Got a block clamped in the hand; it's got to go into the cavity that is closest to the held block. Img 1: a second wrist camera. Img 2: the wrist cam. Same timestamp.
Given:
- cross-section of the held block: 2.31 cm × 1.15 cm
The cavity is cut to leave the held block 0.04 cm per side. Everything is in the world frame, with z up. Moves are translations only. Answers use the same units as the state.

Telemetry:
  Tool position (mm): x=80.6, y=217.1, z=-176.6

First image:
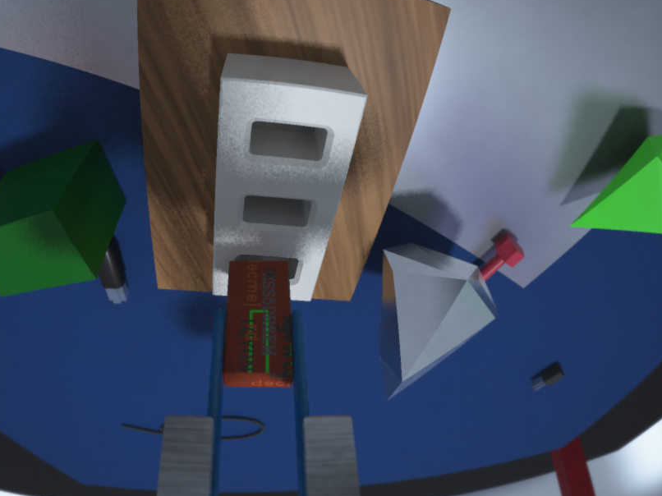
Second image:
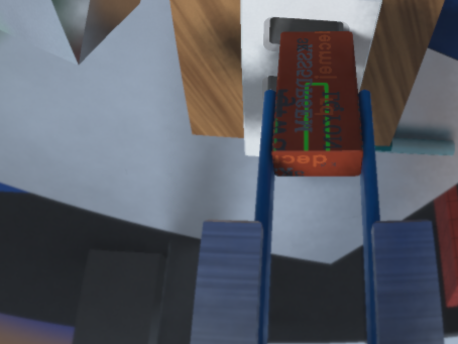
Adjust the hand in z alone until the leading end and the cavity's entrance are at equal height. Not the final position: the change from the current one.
x=0.0, y=0.0, z=-1.6

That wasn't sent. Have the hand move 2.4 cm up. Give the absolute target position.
x=80.6, y=217.1, z=-152.6
